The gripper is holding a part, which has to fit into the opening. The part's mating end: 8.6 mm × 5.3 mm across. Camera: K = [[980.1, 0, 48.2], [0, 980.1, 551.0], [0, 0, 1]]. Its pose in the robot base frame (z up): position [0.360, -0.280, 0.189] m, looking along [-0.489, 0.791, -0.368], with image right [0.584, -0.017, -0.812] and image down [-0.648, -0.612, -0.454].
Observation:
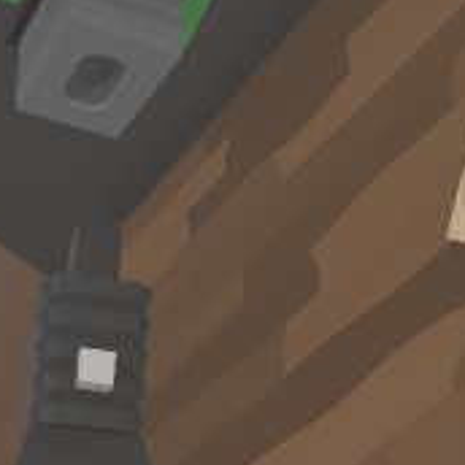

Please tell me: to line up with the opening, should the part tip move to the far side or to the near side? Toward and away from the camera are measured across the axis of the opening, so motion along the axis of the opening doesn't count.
Far side
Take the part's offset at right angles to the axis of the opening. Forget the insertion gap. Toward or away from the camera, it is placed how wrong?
Too much toward the camera
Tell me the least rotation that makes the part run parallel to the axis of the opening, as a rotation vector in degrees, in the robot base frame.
[2, -1, 0]
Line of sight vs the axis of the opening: 53°
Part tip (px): [95, 240]
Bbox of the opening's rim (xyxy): [64, 57, 126, 108]
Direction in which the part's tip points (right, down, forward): [0.08, -0.97, 0.21]
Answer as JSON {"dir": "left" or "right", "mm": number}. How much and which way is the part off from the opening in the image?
{"dir": "right", "mm": 1}
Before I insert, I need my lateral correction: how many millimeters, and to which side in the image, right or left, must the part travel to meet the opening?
1 mm, left
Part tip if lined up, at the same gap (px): [87, 246]
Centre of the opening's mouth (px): [94, 84]
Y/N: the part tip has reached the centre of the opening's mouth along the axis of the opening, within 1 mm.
No
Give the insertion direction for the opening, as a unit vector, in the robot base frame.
[0.57, 0.75, 0.33]
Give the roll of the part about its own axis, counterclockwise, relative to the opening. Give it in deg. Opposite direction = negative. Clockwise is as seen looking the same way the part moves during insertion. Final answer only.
15
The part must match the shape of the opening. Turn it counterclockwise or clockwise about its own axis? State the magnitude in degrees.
Clockwise, 15°
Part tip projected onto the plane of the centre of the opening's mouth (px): [102, 76]
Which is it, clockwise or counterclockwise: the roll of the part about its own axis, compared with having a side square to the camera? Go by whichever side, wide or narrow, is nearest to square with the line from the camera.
Clockwise
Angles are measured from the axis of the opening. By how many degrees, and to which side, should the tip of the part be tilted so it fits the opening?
2° to the left
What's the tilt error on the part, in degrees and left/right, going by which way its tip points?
2° right
